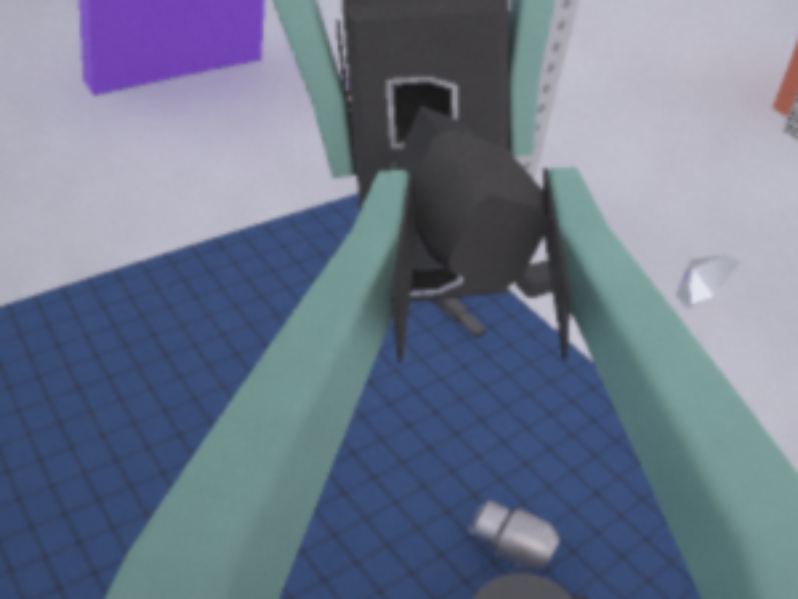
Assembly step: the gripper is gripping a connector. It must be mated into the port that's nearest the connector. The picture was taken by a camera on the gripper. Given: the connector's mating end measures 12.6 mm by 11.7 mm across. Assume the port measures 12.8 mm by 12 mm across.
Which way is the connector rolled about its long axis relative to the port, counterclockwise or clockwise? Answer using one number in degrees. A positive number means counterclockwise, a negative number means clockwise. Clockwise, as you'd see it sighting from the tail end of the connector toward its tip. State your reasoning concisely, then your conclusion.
Across its tip, its midline runs from [421, 180] to [450, 116]
Matched to the port, that would run from [437, 180] to [434, 114]
So it's rolled about 27° clockwise
Answer: -27
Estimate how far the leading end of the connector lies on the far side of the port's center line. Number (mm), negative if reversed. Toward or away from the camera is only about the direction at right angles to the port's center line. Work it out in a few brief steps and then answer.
Tip at [435, 148], port at [423, 111]
Gap along the axis ≈ 23.0 mm
Pushed straight in, it lands at [423, 101]
Its miss has a component of 9.6 px closer to the camera
Scale that way ≈ 4.65 px/mm
Offset = 9.6 / 4.65 = 2.1 mm
Answer: -2.1
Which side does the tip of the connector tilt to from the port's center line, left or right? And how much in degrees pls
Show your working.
Tip at [435, 148]
30 mm back along its center line: [491, 230]
If it were straight, that would be at [459, 234]
The difference has a component of 32.4 px right
At about 7.05 px/mm, that's 32.4 / 7.05 = 4.6 mm
Its tail end leans asin(4.6 / 30) = 9° that way, so its tip points left
Answer: left, 9°
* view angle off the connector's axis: 28°
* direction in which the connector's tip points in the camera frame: [-0.31, -0.45, 0.84]
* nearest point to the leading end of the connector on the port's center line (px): [435, 159]
